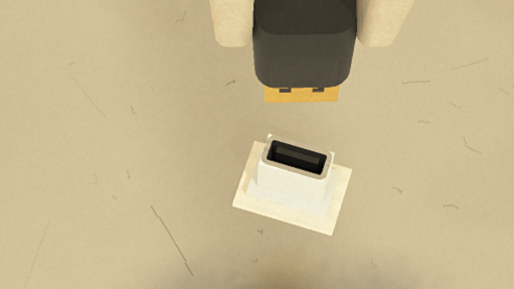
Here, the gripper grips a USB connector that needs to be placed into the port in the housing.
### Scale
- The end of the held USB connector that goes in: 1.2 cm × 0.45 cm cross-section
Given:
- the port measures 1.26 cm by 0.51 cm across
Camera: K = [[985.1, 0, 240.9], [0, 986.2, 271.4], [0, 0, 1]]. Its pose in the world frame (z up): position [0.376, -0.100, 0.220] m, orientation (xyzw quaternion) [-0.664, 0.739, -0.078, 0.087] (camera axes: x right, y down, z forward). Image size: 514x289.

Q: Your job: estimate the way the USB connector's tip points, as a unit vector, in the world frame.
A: [0.05, -0.02, -1.00]
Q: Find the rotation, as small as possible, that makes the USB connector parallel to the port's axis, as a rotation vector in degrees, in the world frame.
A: [3, 7, 0]
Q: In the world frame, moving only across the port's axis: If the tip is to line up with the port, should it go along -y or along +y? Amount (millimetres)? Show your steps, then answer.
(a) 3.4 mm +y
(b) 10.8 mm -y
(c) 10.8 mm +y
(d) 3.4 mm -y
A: Move right ≈ 0.8 mm, along [-0.23, -0.97, -0.02]
Move farther from the camera ≈ 11.4 mm, along [0.97, -0.23, -0.09]
y: 0.8 × -0.97 + 11.4 × -0.23 = -3.4 mm
Answer: d
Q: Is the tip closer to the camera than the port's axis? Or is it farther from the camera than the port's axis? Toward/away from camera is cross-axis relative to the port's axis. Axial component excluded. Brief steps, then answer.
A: Tip at (300, 89), port at (296, 157)
Gap along the axis ≈ 50.5 mm
Pushed straight in, it lands at (286, 205)
Its miss has a component of 48.6 px closer to the camera
Scale that way ≈ 4.25 px/mm
Offset = 48.6 / 4.25 = 11.4 mm
Answer: Closer
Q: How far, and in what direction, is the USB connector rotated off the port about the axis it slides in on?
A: 18 degrees counterclockwise
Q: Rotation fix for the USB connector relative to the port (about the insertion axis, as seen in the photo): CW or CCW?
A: CW
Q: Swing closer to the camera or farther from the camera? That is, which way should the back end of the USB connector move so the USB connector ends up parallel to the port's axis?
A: Farther
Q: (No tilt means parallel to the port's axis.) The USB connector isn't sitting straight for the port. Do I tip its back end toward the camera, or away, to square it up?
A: Away
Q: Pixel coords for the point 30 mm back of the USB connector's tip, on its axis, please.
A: (305, 9)
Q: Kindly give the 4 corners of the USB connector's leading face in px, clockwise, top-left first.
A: (264, 77), (336, 76), (337, 102), (264, 103)
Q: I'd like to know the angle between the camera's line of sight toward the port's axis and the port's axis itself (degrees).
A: 25°
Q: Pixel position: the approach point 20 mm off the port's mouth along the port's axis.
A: (302, 114)
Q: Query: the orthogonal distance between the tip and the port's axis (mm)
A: 11.4 mm
